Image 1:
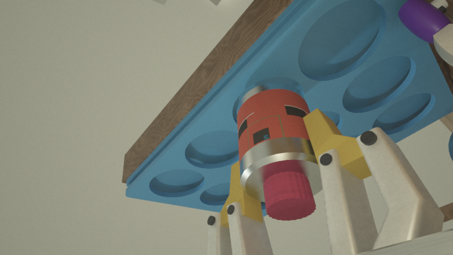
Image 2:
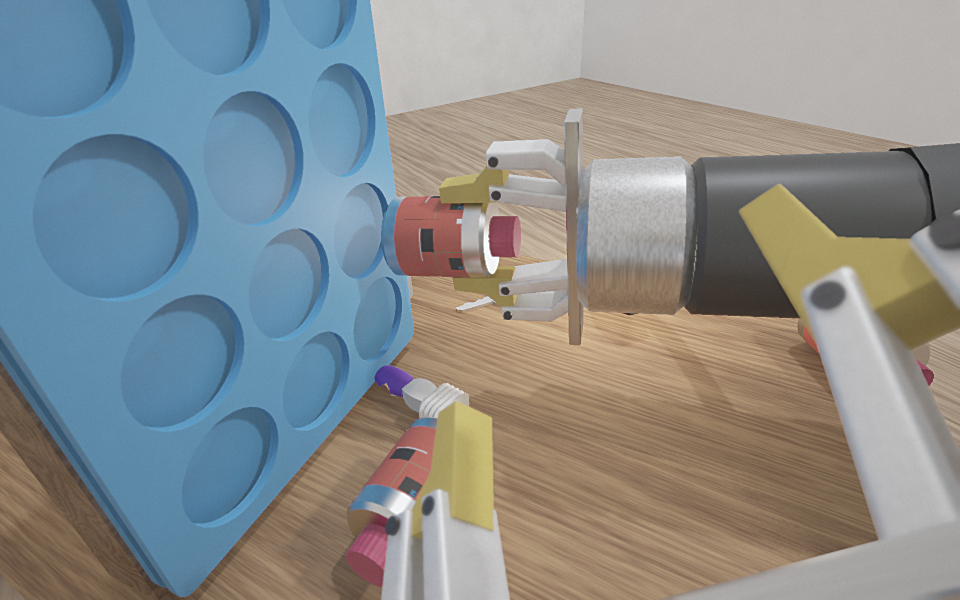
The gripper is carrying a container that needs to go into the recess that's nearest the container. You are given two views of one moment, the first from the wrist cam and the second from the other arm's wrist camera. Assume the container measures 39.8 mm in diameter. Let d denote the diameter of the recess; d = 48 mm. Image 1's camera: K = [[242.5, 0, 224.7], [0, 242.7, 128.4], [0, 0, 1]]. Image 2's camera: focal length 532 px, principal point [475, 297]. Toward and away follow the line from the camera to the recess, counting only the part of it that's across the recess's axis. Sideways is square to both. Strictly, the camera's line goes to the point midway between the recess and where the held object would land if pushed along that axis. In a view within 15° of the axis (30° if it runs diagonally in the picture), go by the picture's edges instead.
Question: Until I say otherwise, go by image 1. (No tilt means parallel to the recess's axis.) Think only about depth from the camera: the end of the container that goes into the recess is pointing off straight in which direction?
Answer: Away from the camera

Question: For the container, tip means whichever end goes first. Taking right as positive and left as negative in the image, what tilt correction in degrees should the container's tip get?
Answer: -8°

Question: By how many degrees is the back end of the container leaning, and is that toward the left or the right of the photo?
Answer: 8°, toward the left.

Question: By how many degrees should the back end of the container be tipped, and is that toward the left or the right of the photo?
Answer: 8°, toward the right.

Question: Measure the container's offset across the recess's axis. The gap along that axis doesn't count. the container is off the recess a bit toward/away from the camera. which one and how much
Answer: toward, 11.1 mm

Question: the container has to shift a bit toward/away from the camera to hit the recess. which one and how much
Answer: away, 11.1 mm

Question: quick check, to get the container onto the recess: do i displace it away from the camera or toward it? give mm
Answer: away from the camera, 11.1 mm
